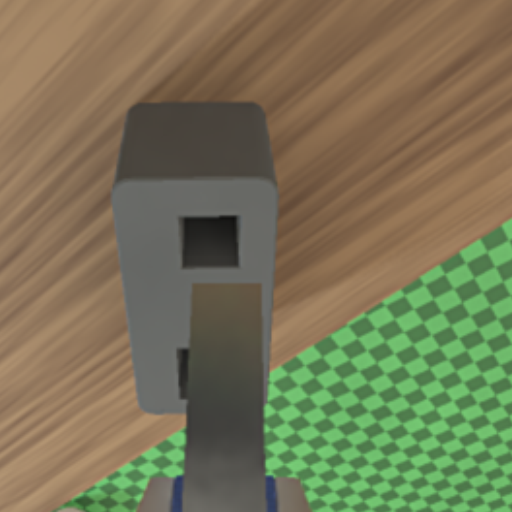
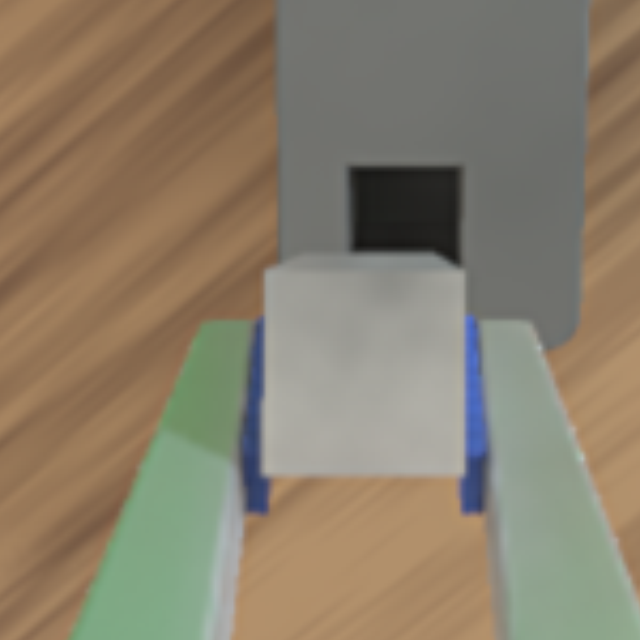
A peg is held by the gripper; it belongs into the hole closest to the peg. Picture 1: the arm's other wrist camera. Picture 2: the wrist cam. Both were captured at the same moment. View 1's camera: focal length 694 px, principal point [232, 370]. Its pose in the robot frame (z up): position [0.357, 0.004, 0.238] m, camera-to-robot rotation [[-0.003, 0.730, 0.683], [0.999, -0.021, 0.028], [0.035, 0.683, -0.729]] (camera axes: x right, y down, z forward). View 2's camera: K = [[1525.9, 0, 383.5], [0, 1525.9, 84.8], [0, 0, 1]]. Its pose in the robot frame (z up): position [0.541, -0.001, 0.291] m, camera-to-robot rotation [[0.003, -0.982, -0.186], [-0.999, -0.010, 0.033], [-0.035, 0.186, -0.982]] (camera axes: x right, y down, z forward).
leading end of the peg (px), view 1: [226, 304]
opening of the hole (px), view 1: [210, 242]
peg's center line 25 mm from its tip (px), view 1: [226, 385]
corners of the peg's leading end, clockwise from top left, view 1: [192, 283], [261, 283], [259, 323], [194, 323]
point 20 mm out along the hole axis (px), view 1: [211, 281]
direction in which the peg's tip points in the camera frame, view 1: [0.00, -0.86, 0.52]
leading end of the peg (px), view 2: [368, 318]
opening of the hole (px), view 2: [403, 222]
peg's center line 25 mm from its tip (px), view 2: [367, 331]
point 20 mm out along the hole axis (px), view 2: [400, 259]
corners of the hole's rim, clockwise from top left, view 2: [346, 166], [461, 167], [460, 277], [347, 276]
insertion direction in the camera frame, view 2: [0.03, -0.19, 0.98]
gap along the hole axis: 35.5 mm
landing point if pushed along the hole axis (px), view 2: [378, 243]
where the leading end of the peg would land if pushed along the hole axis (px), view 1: [223, 232]
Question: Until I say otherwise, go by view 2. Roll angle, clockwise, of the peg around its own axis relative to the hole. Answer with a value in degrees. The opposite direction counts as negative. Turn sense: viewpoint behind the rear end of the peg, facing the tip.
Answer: 0
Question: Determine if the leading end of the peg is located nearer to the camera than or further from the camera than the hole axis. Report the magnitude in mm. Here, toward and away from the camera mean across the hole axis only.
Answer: 4.0 mm further
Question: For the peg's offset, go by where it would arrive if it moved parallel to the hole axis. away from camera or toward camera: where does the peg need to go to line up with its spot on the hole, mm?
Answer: toward camera, 4.0 mm
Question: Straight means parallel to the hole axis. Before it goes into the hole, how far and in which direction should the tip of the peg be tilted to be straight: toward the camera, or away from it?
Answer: 16° toward the camera
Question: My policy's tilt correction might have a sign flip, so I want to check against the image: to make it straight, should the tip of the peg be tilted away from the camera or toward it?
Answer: The tip should be tilted toward the camera.
